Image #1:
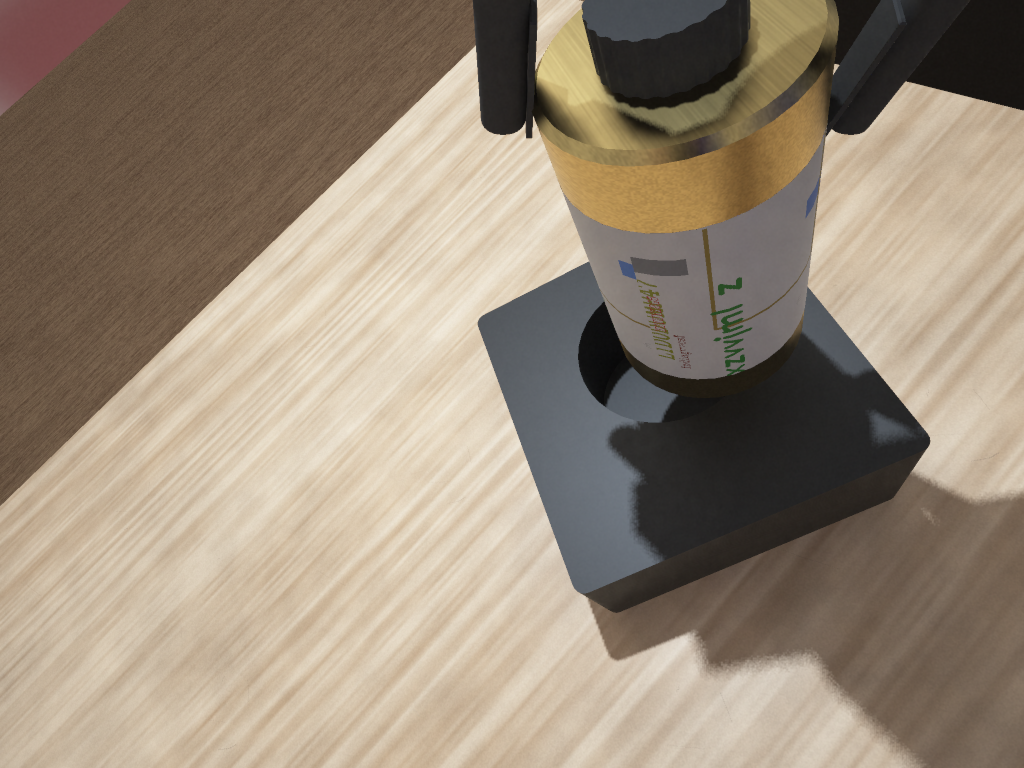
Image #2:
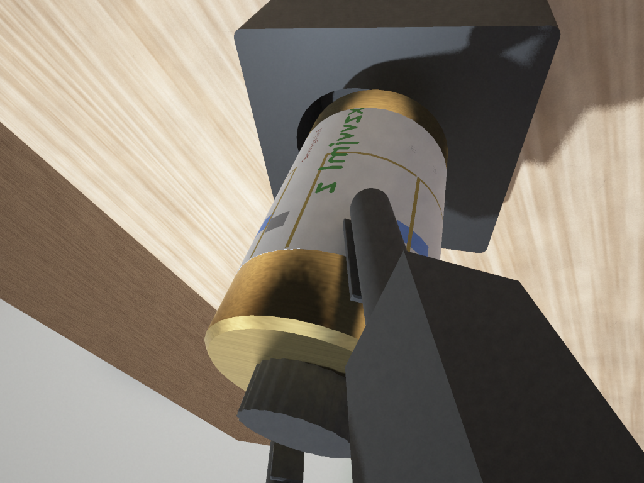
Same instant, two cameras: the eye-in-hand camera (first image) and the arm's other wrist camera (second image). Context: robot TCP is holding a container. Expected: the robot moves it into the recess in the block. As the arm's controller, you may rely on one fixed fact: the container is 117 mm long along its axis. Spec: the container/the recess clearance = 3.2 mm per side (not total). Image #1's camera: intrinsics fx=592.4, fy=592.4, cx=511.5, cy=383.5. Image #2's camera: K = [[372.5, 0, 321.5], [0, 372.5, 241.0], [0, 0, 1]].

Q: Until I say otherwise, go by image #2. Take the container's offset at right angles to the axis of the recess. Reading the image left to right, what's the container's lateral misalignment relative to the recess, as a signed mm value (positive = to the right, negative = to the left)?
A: +9 mm
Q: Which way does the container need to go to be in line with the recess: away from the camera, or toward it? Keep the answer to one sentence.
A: It needs to go away from the camera.
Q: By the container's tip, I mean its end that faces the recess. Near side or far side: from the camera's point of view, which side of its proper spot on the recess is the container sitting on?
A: Near side
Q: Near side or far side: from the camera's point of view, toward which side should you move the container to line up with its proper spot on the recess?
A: Far side
